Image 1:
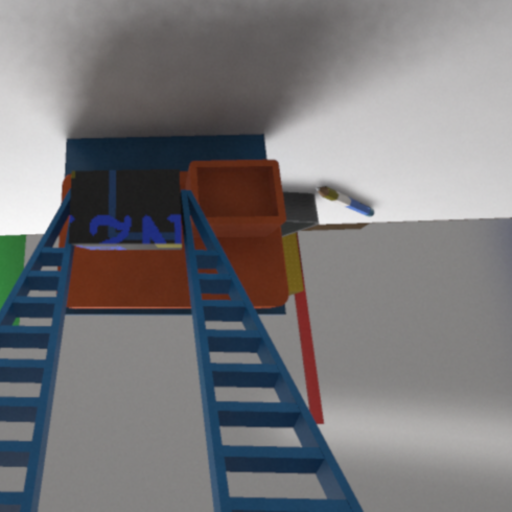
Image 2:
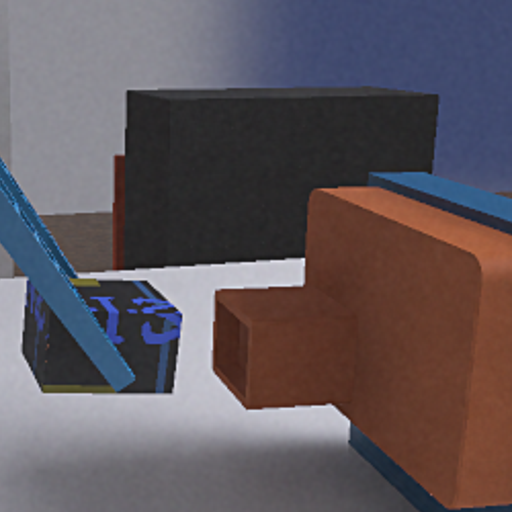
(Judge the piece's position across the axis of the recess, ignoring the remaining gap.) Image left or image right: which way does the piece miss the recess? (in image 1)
Image left

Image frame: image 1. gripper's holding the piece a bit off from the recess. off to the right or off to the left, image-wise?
to the left

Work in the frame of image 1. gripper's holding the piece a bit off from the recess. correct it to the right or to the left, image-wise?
to the right

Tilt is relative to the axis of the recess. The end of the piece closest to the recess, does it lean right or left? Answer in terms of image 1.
It leans right.

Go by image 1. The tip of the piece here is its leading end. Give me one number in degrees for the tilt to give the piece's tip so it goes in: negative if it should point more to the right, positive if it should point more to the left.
+3°

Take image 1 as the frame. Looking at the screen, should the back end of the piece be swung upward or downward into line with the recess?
upward

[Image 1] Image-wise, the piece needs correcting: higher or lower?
Higher

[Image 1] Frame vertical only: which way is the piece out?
Toward the bottom

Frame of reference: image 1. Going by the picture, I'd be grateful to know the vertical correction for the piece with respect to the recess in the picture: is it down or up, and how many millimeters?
Up, 17 mm
